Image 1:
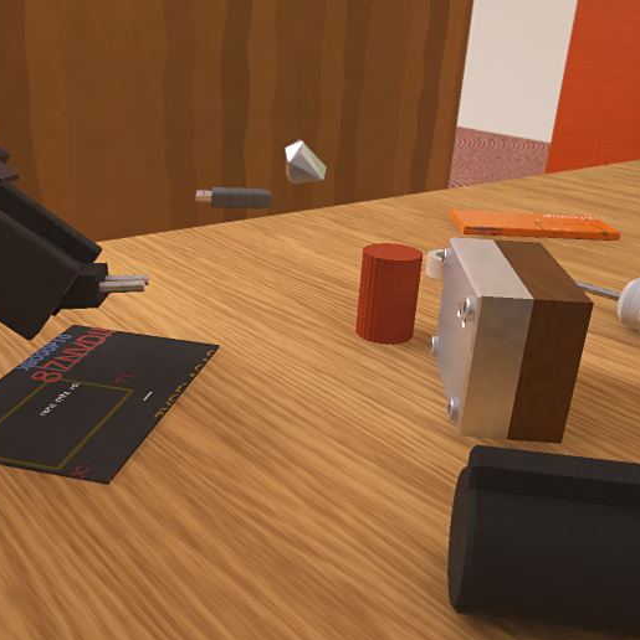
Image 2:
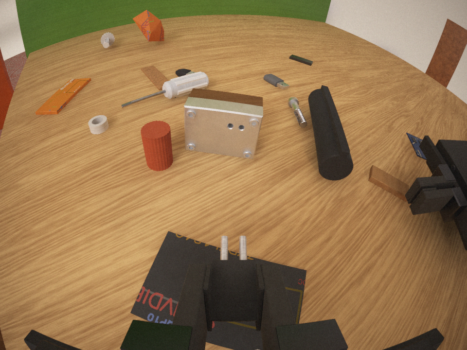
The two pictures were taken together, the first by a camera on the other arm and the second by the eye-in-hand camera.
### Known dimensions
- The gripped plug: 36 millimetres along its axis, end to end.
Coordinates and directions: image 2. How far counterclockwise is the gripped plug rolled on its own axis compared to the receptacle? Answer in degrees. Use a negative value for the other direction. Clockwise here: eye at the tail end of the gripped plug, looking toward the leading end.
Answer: 6

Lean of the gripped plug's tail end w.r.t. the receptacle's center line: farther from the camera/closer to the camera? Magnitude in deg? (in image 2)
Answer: 5° farther

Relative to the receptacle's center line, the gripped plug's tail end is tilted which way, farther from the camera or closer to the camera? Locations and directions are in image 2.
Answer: farther

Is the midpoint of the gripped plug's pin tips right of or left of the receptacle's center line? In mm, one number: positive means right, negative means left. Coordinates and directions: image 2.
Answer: 5.7

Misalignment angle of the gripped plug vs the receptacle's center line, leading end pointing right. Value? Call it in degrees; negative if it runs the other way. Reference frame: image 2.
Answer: -6

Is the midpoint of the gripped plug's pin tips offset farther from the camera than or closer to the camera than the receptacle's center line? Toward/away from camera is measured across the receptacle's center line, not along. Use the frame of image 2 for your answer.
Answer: closer

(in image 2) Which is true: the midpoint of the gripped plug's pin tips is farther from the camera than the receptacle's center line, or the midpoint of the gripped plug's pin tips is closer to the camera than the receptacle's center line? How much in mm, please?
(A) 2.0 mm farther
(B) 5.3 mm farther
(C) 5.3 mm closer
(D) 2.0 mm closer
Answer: C
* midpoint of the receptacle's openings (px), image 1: (461, 314)
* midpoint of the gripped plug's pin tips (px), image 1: (146, 282)
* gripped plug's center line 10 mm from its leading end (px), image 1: (110, 284)
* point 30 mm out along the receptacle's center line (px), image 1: (355, 307)
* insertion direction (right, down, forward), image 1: [1.00, 0.07, -0.04]
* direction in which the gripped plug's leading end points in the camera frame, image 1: [1.00, -0.04, 0.02]
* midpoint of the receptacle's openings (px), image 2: (235, 126)
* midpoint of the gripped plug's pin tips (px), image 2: (233, 237)
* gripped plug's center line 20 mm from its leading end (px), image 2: (233, 281)
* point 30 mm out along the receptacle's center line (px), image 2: (232, 154)
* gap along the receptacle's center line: 88.5 mm
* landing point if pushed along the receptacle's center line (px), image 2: (244, 121)
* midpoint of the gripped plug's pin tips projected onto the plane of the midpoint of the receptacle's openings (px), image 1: (467, 303)
